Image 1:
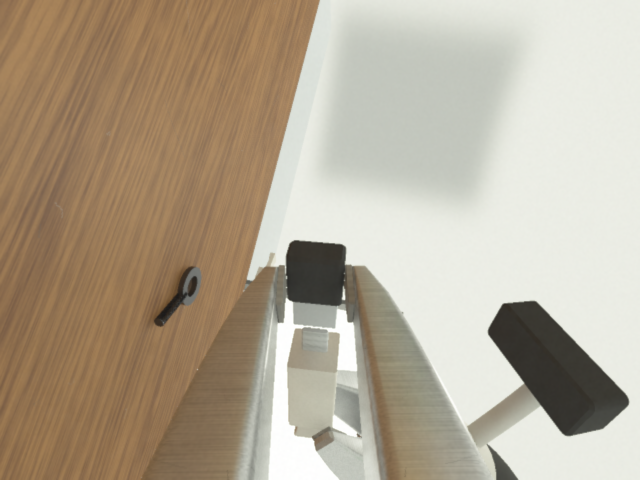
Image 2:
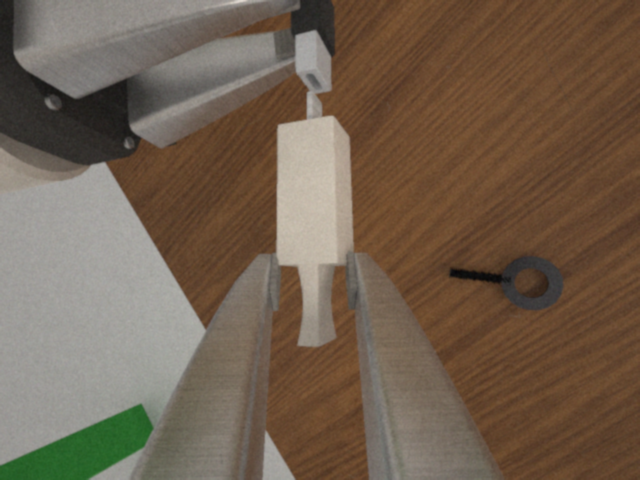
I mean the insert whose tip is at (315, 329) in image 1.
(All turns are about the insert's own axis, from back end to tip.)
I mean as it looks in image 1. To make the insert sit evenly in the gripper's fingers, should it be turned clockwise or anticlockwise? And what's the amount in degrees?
21 degrees anticlockwise

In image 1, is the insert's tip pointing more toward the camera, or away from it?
toward

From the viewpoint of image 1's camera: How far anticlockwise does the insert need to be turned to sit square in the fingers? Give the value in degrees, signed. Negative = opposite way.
21

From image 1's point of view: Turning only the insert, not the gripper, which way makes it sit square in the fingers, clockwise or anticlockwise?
anticlockwise
